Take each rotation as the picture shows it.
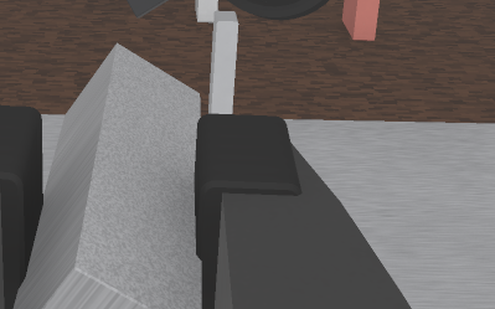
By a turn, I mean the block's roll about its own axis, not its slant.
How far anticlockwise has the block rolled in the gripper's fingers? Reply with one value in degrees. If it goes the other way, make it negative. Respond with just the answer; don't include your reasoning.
-32
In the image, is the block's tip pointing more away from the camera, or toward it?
Away
